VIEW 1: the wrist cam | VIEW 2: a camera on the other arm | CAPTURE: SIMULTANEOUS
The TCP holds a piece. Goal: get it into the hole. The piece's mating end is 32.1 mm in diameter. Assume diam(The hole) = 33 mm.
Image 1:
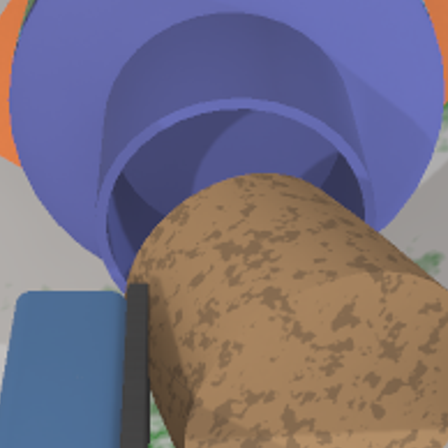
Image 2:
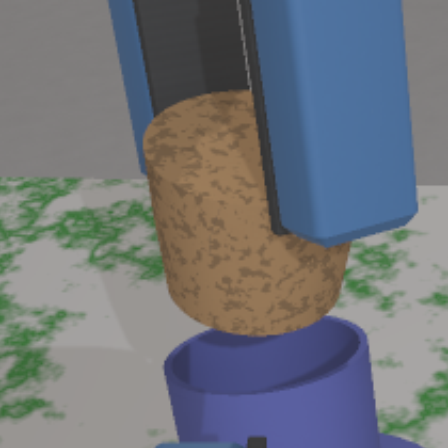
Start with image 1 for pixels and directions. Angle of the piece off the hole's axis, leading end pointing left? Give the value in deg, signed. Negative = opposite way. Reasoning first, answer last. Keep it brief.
Leading end at (239,281)
20 mm back along its center line: (312,379)
If it were straight, that would be at (248,385)
The difference has a component of 65.1 px right
At about 9.36 px/mm, that's 65.1 / 9.36 = 7.0 mm
Its tail end leans asin(7.0 / 20) = 20° that way, so its leading end points left
Final answer: +20
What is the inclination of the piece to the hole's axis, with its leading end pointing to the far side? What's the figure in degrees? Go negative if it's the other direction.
-2
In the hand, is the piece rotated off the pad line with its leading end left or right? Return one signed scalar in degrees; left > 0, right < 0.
+20
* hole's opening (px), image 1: (235,226)
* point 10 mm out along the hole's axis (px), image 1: (238,268)
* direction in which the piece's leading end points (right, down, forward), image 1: [-0.35, -0.54, 0.77]
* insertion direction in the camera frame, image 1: [0.00, -0.57, 0.82]
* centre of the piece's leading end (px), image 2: (254,281)
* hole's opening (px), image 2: (266,351)
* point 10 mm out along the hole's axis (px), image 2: (257,296)
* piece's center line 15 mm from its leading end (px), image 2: (255,204)
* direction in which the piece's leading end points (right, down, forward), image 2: [-0.10, 0.70, 0.70]
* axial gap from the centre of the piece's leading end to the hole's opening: 12.8 mm
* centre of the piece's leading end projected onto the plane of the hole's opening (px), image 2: (266,351)
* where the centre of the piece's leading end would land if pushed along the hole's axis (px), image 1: (235,225)
